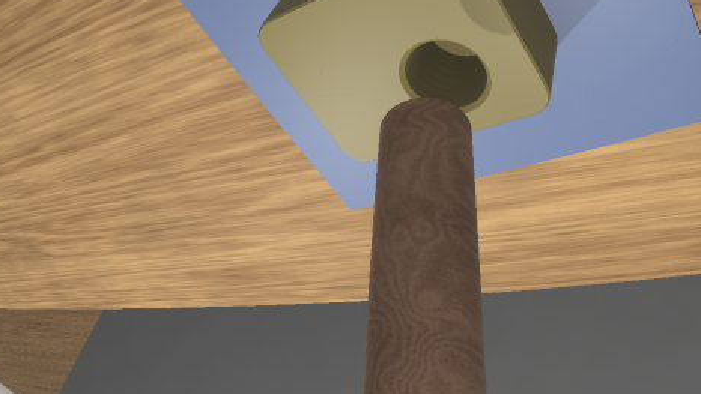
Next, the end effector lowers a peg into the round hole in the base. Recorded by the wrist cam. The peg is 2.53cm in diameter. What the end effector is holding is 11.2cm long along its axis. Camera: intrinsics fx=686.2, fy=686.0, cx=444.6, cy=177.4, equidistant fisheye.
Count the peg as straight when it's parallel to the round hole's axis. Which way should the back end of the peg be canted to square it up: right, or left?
It should be canted left.
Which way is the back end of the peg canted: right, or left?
It's canted right.
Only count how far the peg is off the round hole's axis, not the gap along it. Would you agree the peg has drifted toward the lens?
Yes
